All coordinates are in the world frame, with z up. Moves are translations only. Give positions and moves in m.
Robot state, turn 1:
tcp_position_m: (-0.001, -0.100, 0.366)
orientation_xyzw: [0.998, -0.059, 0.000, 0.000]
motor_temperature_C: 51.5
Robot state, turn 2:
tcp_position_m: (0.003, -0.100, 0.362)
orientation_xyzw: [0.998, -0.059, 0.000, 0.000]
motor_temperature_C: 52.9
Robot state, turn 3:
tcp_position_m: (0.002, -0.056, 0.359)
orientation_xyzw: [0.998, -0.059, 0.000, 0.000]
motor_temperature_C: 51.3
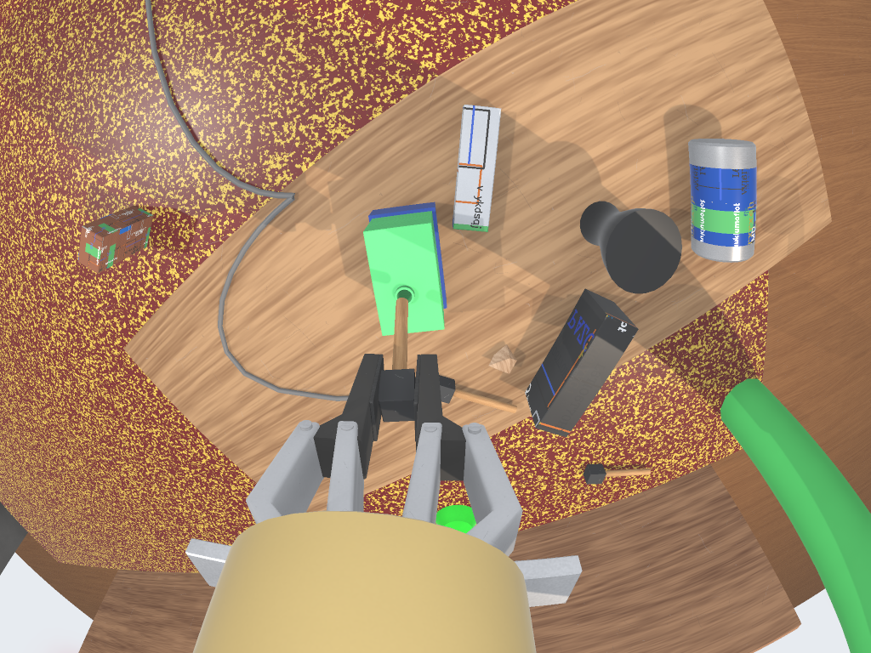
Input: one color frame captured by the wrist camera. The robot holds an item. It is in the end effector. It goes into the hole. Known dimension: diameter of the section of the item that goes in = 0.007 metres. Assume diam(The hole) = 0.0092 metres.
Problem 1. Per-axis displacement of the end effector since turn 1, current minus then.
(0.003, 0.044, -0.007)
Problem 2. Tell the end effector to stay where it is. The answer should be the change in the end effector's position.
(0.000, 0.000, 0.000)
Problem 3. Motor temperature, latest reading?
51.3 C
